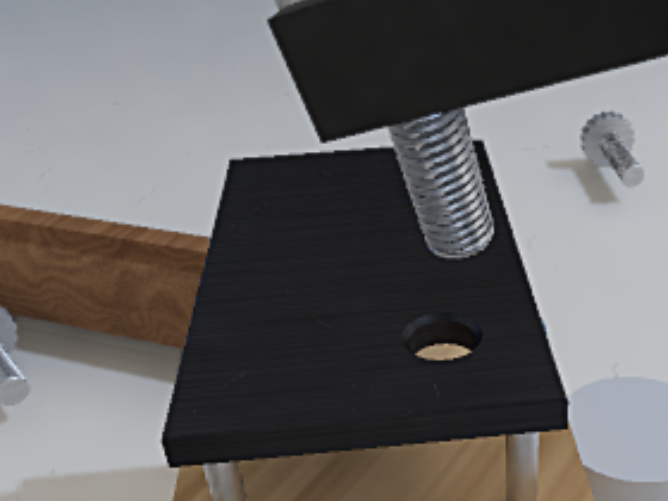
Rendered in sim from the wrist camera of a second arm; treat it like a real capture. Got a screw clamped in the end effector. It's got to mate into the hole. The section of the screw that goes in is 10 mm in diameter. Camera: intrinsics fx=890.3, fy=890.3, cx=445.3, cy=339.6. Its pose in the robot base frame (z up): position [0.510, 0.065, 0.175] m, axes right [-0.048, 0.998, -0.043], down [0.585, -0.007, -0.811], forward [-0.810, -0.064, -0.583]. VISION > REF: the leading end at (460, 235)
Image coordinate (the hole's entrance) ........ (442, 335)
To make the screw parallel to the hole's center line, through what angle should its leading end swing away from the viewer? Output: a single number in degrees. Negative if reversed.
-14
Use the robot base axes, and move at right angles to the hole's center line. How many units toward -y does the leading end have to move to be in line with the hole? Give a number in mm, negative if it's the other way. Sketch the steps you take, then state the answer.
Move to the right ≈ -3.4 mm, along [-0.07, 1.00, 0.00]
Move away from the viewer ≈ 0.7 mm, along [-1.00, -0.07, 0.00]
y: -3.4 × 1.0 + 0.7 × -0.07 = -3.4 mm
Answer: 3.4
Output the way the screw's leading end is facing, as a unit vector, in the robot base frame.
[-0.25, 0.17, -0.95]
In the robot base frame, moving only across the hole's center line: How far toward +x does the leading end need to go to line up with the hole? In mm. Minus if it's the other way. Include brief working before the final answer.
Move to the right ≈ -3.4 mm, along [-0.07, 1.00, 0.00]
Move away from the viewer ≈ 0.7 mm, along [-1.00, -0.07, 0.00]
x: -3.4 × -0.07 + 0.7 × -1.0 = -0.5 mm
Answer: -0.5
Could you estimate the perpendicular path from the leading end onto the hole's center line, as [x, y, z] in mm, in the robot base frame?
[-0.5, -3.4, 0.0]
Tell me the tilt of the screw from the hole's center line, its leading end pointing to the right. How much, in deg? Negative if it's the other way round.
11
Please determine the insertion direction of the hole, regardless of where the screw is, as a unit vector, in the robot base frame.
[0.00, 0.00, -1.00]
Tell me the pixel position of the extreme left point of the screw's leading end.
(427, 242)
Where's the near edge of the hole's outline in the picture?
(442, 355)
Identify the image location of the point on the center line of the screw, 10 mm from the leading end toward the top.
(444, 181)
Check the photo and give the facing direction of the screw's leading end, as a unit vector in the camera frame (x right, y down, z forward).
[0.23, 0.63, 0.74]
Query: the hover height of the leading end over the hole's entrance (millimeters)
17.5
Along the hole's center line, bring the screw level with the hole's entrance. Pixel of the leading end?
(464, 337)
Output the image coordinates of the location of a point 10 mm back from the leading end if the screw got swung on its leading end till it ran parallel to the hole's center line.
(458, 170)
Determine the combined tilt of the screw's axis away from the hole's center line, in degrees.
17
